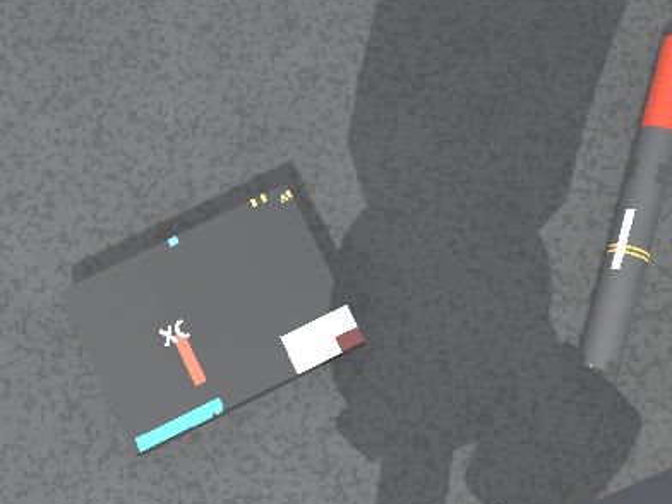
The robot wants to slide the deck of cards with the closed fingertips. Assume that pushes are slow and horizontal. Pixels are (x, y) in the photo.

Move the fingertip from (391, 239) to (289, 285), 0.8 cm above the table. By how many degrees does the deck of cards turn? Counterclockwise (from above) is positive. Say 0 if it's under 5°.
0
